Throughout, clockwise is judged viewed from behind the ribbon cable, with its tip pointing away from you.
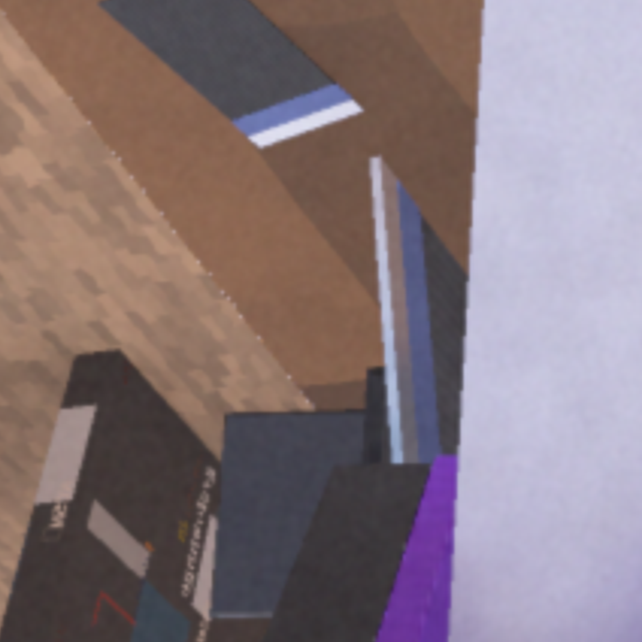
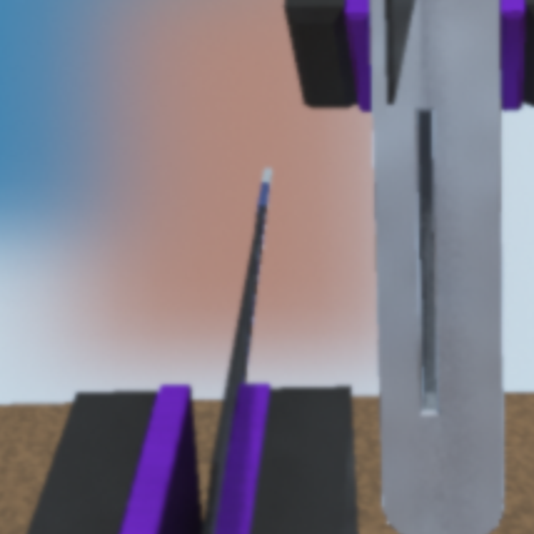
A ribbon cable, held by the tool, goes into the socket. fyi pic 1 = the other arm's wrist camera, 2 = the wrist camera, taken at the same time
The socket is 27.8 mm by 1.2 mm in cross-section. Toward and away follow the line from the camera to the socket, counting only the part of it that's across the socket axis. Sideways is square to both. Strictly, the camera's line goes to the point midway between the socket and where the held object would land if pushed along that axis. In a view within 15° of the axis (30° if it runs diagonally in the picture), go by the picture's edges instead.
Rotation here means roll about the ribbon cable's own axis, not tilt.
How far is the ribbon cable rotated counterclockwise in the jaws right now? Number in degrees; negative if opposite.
-9
